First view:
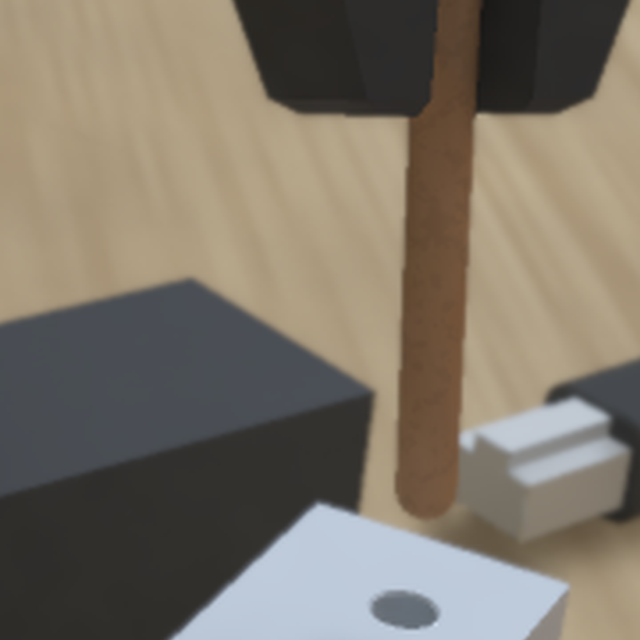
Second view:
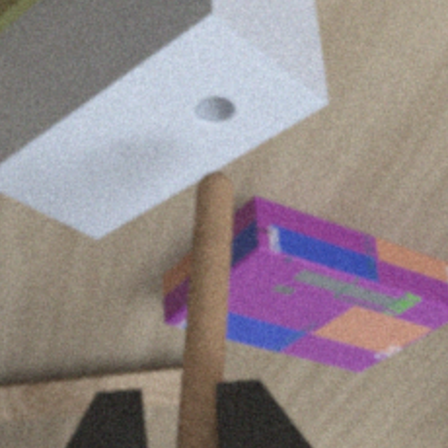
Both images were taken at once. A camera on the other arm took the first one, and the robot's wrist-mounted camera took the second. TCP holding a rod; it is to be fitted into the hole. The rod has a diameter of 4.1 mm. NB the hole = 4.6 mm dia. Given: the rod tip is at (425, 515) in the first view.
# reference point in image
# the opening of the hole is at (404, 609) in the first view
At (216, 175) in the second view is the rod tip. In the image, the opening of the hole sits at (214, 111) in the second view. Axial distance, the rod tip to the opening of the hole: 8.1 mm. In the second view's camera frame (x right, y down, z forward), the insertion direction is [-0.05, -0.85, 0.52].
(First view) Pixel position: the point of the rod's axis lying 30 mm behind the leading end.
(442, 97)
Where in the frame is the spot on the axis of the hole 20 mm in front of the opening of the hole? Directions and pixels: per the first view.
(442, 347)
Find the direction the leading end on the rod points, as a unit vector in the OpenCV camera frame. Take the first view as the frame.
[0.02, 0.86, 0.51]
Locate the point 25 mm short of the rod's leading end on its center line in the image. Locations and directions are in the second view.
(202, 383)
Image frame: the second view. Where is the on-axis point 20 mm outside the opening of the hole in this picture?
(223, 261)
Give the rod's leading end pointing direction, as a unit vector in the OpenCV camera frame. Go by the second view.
[0.05, -0.85, 0.52]
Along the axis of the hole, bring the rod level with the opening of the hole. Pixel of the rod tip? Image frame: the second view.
(212, 118)
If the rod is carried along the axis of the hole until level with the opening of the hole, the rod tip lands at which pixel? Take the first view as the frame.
(409, 619)
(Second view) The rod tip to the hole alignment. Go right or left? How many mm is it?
0 mm
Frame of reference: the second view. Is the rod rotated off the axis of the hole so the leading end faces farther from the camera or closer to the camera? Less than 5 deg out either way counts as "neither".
neither
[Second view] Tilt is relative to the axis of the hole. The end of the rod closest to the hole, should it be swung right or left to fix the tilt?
It should be swung left.
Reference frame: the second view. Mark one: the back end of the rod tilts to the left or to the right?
left
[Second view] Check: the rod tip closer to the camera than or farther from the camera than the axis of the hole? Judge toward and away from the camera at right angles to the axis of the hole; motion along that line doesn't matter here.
farther
